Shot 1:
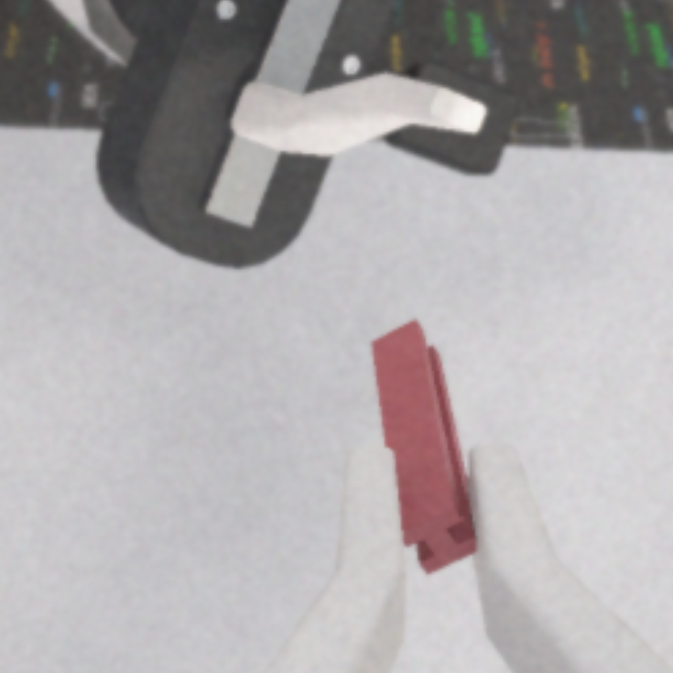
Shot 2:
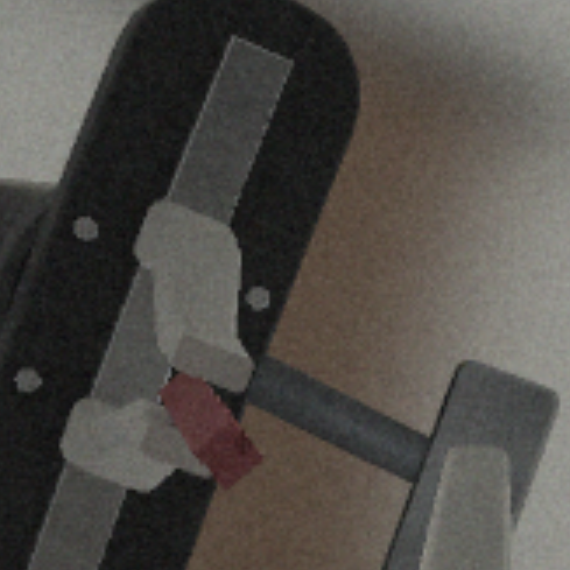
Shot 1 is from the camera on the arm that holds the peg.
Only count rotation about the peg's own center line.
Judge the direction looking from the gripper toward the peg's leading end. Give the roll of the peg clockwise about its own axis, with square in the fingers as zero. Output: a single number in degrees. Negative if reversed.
-29.3

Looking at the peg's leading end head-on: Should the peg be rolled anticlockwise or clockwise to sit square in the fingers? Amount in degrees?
29.3° anticlockwise

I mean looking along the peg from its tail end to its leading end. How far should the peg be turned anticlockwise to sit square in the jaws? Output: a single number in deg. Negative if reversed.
-29.3
